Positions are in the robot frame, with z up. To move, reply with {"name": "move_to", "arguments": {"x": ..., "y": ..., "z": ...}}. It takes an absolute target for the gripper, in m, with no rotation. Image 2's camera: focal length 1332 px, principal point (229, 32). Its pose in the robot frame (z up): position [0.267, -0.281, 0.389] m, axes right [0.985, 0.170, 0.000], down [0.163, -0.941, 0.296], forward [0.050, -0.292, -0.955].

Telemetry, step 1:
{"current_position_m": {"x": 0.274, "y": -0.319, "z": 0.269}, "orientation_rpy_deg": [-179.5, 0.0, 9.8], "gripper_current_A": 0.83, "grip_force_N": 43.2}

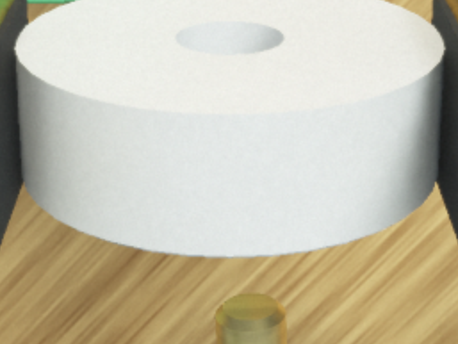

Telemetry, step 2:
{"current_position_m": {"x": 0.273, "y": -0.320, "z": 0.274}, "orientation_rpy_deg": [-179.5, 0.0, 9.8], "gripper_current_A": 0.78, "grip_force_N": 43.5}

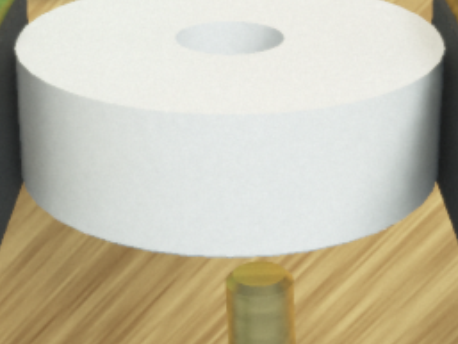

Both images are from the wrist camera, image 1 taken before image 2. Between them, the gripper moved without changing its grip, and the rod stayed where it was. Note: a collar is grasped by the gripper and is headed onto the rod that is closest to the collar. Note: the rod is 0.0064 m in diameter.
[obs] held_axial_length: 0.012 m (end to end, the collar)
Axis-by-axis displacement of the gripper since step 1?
{"x": -0.001, "y": -0.001, "z": 0.005}

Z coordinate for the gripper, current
0.274
